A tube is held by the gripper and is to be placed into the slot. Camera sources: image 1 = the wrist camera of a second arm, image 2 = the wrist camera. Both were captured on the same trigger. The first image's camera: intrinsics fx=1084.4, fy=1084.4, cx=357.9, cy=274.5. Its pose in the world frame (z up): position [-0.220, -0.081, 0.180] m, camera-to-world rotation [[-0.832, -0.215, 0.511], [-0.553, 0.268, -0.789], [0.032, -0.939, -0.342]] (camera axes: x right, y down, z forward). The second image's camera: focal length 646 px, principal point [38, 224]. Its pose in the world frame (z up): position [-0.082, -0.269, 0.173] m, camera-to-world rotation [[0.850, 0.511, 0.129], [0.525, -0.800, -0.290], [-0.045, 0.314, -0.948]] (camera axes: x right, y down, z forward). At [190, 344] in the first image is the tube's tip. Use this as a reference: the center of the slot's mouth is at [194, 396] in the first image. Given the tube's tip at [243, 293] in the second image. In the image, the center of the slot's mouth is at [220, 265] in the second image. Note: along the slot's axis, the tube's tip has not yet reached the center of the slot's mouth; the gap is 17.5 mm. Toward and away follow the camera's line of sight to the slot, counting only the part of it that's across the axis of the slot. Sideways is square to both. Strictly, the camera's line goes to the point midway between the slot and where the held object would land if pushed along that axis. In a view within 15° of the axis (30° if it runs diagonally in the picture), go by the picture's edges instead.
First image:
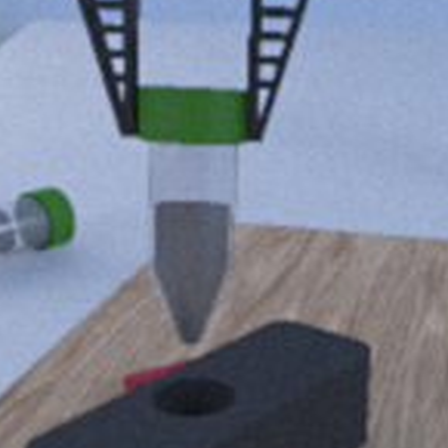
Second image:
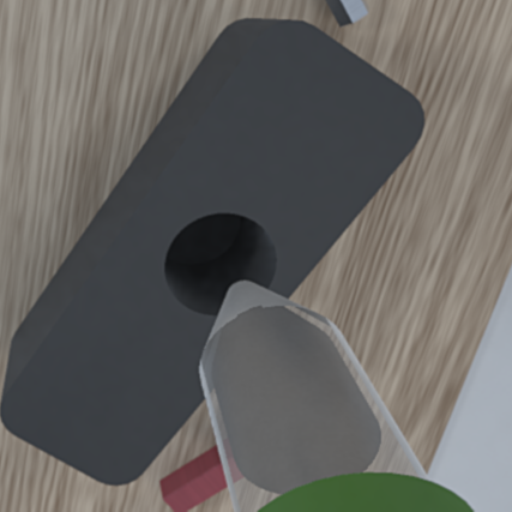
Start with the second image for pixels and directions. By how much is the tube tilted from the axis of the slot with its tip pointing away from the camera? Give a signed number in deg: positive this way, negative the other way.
-7.2

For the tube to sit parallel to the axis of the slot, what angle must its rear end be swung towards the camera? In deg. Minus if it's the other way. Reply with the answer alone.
7.2

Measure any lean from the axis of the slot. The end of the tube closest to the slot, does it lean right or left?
It leans right.

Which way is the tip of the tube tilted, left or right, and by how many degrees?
Right, 5.2 degrees

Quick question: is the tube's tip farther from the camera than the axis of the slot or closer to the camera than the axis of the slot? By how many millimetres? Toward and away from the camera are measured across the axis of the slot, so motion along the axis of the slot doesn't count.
Closer, 0.4 mm

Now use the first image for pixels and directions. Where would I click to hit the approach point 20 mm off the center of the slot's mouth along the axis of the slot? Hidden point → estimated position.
[192, 334]

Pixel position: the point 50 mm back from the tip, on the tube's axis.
[192, 172]

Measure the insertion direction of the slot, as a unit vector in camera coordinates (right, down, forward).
[-0.03, 0.94, 0.34]

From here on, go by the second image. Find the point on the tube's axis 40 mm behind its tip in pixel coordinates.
[304, 442]

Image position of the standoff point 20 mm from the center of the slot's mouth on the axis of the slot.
[242, 303]

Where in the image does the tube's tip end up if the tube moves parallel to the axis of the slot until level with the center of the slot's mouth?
[223, 262]

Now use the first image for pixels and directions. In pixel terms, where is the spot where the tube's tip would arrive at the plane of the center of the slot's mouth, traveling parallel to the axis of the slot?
[191, 398]
